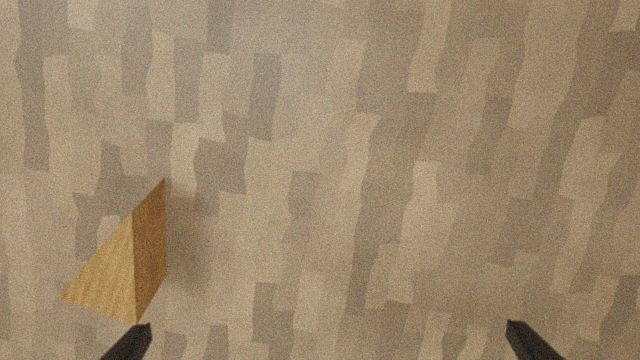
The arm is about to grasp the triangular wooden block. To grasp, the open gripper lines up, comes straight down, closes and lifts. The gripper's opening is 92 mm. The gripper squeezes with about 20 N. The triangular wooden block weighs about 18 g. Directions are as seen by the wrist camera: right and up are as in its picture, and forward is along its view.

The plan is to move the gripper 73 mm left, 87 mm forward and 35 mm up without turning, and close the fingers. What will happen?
It's held firmly, and lifts cleanly.

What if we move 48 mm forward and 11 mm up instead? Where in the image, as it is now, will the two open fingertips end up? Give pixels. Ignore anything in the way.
[197, 259] and [454, 257]
